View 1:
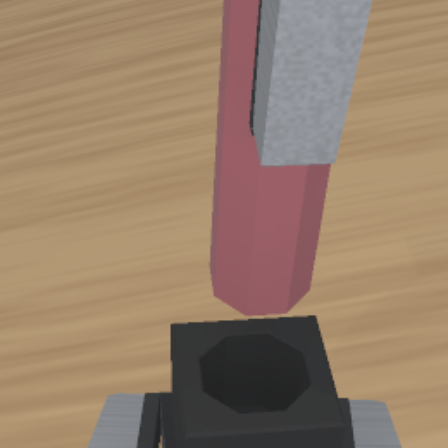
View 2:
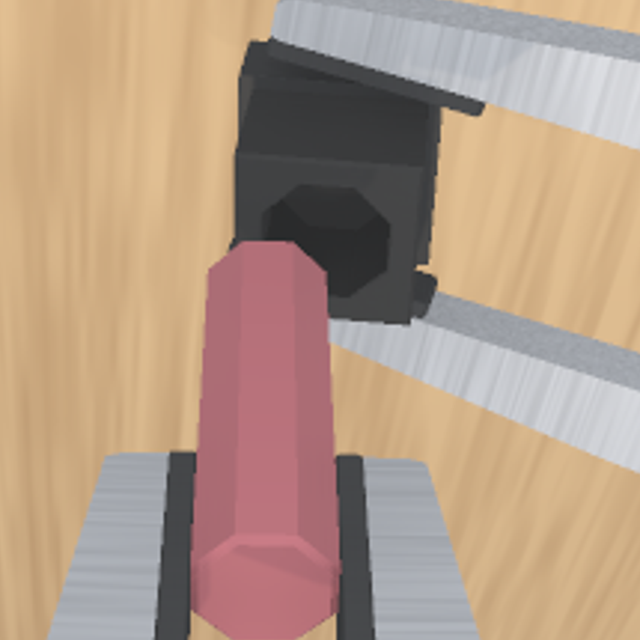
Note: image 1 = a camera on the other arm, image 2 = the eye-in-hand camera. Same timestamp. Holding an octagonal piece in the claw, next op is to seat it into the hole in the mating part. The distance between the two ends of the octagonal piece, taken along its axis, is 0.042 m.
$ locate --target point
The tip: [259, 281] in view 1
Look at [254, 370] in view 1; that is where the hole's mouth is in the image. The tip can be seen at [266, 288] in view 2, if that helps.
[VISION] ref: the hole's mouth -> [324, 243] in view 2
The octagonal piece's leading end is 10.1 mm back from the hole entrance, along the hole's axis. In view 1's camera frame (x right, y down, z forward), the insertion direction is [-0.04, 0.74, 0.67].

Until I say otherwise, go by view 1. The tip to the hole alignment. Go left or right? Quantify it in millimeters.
Right, 0.4 mm

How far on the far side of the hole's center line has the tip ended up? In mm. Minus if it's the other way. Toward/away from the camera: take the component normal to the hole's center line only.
4.8

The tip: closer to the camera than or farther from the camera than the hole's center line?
Farther

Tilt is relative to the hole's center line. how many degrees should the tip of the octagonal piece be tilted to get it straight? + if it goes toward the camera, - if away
+6°

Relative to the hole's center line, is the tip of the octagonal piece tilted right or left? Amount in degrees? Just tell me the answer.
Left, 1 degree
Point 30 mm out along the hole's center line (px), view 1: [272, 163]
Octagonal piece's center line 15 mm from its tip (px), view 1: [269, 186]
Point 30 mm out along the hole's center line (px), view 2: [294, 423]
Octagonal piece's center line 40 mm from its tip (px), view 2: [264, 576]
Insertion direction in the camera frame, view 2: [0.13, -0.54, 0.83]
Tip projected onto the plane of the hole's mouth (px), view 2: [278, 234]
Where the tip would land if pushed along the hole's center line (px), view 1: [254, 342]
